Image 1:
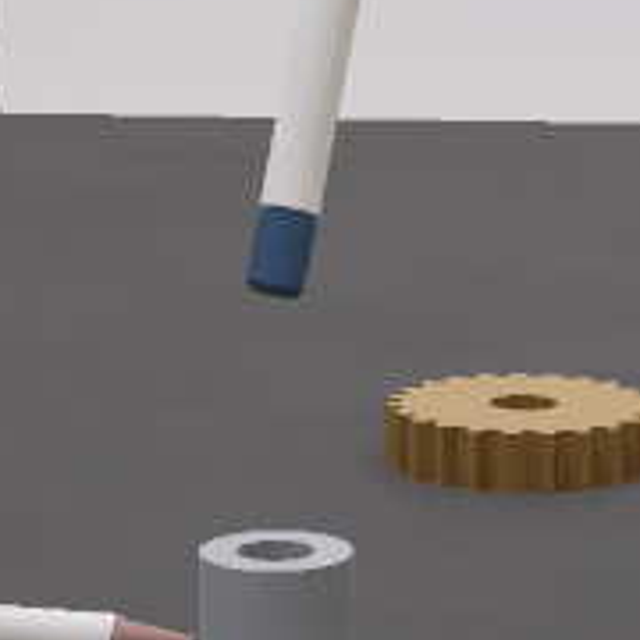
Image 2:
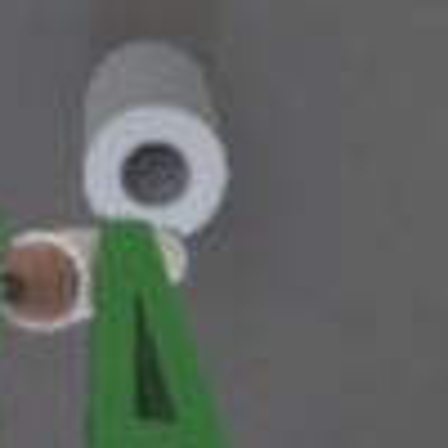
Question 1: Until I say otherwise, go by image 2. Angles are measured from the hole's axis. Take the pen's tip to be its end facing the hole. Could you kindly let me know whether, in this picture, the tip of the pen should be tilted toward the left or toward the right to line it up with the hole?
The tip should be tilted toward the left.
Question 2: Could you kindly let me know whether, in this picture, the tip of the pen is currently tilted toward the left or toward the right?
The tip is tilted toward the right.
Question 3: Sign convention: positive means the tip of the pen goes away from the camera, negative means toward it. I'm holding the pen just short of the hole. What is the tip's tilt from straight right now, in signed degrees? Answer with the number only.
19
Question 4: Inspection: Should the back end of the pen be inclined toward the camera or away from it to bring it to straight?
The back end should be inclined 19° away from the camera.
